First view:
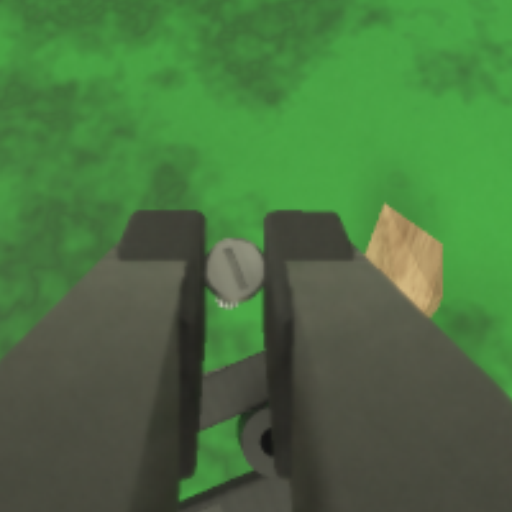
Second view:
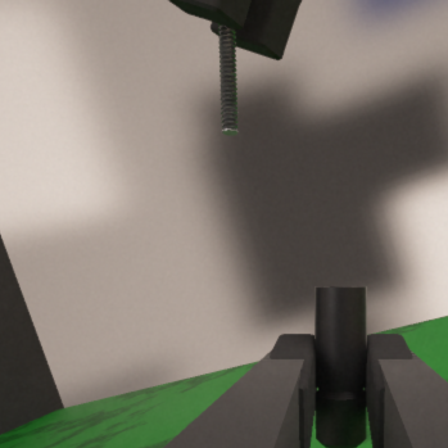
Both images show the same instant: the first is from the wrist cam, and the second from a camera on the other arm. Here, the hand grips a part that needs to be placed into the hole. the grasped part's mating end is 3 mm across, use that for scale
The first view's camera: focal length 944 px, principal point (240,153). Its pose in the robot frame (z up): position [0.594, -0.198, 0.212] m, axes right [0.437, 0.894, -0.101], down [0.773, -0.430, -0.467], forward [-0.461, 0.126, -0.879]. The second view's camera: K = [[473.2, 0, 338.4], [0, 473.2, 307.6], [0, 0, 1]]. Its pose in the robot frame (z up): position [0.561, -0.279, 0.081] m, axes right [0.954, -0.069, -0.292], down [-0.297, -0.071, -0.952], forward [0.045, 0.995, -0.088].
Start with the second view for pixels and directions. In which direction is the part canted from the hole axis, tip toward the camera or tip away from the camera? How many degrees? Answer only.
Toward, 1 degree
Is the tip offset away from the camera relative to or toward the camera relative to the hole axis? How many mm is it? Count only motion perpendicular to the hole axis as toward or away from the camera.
Away, 2.6 mm
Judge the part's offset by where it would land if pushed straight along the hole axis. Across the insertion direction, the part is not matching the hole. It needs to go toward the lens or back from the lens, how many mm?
Toward the lens, 2.6 mm.
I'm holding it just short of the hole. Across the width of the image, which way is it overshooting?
To the left.
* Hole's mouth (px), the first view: (274,442)
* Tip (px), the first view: (228,296)
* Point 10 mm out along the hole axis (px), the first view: (279,447)
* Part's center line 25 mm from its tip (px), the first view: (234,271)
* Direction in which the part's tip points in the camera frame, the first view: [-0.04, 0.24, 0.97]
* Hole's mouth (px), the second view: (340,286)
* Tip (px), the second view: (230,133)
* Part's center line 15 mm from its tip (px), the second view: (227,45)
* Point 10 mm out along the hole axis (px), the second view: (340,230)
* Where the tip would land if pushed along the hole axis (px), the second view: (232,286)
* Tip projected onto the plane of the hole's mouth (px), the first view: (224,310)
